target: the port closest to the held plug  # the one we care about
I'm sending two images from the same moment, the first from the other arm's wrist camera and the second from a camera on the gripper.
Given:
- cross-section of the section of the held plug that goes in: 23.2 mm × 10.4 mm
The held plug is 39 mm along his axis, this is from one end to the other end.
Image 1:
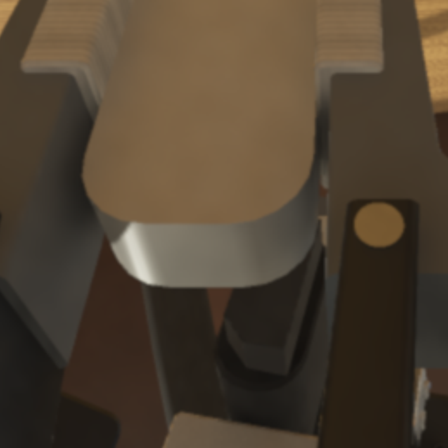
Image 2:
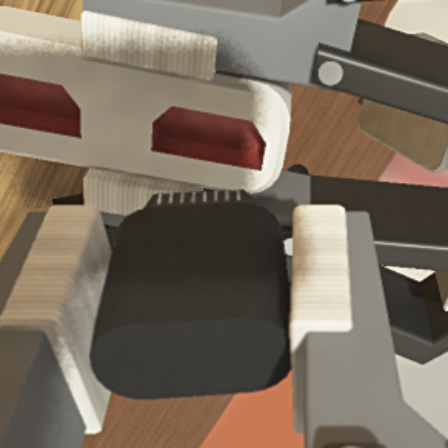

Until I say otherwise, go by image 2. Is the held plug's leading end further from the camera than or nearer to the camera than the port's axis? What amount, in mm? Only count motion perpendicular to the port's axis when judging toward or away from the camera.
Further, 4.5 mm
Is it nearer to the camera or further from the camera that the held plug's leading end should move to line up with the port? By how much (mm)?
Nearer, 4.5 mm
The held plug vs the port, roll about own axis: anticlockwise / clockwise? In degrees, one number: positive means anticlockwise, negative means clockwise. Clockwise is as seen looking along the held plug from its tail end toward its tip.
11
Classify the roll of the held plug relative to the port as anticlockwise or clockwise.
Anticlockwise
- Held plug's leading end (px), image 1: [272, 272]
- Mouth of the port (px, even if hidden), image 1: [225, 180]
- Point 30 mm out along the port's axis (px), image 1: [247, 283]
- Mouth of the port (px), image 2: [209, 137]
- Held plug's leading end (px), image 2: [202, 215]
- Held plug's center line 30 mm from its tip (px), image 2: [196, 320]
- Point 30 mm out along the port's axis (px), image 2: [188, 213]
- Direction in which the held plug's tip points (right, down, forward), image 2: [-0.09, -0.63, 0.77]
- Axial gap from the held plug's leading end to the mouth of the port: 22.6 mm
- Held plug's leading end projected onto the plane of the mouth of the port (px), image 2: [216, 160]
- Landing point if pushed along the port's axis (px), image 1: [258, 192]
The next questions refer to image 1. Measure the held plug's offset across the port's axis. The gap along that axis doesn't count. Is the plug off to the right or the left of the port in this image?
The right
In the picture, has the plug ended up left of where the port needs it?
No
